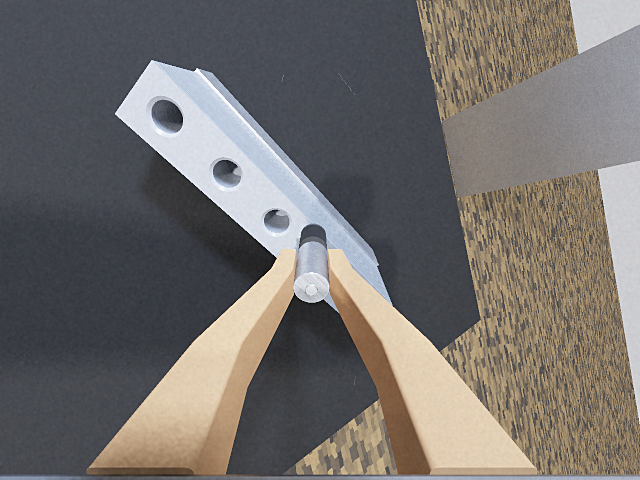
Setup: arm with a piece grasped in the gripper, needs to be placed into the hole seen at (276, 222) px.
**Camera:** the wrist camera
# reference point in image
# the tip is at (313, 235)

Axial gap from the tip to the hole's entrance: 1.08 cm
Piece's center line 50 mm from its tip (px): (311, 288)

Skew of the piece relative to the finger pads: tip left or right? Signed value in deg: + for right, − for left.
1
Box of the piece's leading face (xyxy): [300, 223, 326, 246]
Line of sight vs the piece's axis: 25°

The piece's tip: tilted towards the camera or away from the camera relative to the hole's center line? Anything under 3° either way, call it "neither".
neither

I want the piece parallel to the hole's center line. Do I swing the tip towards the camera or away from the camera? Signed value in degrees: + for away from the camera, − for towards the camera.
-2
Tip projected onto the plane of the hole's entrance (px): (313, 227)
